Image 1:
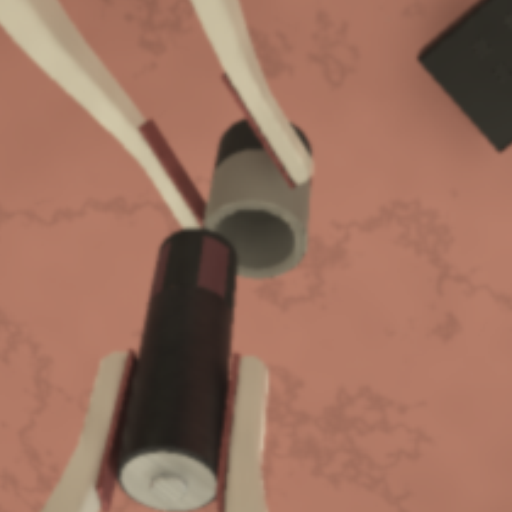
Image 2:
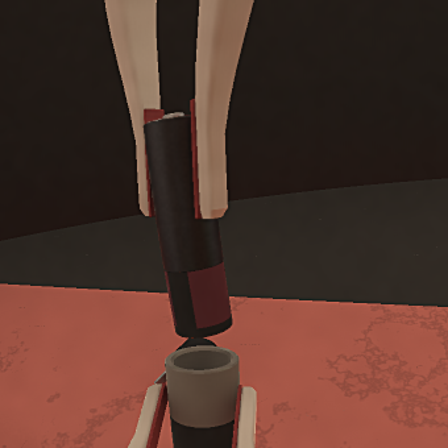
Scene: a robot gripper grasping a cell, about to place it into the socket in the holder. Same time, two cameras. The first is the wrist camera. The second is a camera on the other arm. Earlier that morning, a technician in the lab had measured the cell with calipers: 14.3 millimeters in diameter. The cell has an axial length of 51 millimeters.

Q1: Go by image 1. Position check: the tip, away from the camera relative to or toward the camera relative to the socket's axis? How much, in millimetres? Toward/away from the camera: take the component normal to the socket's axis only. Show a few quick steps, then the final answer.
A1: Image 1: tip at (198, 259), socket at (254, 242)
Image 2: tip at (204, 327), socket at (201, 358)
Let g be the gap along the axis, d the offset away from image 1's camera, and s the offset to the right in image 1
s ≈ -9.8 mm
In image 1 it looks 4.1 mm out along the axis: 0.69 g + 0.73 d + 0.03 s = 4.1
In image 2 it looks 1.0 mm across the axis (right is positive): 0.83 d - 0.56 s = 1.0
Solving: g = 12.1 mm, d = -5.4 mm
Final answer: 5.4 mm toward
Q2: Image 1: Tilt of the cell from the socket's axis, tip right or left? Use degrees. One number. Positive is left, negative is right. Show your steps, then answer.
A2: Tip at (198, 259)
50 mm back along its center line: (168, 483)
If it were straight, that would be at (155, 506)
The difference has a component of 11.6 px right
At about 7.34 px/mm, that's 11.6 / 7.34 = 1.6 mm
Its back end leans asin(1.6 / 50) = 2° that way, so its tip points left
Final answer: 2
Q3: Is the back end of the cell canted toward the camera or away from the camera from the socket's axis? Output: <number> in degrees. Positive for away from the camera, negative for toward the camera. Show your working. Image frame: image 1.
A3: If it were straight, the cell would be seen about 45° from end-on
It's seen about 38° from end-on
Its back end leans 45 - 38 = 7° toward the camera, so its tip points away from the camera
Final answer: -7
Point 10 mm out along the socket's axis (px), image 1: (249, 279)
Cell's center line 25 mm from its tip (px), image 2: (188, 227)
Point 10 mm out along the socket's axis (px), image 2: (200, 323)
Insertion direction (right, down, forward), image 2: [-0.01, 0.97, 0.23]
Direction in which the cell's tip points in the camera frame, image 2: [0.10, 0.95, 0.29]
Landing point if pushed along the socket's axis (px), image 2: (206, 373)
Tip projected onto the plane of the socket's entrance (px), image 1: (206, 214)
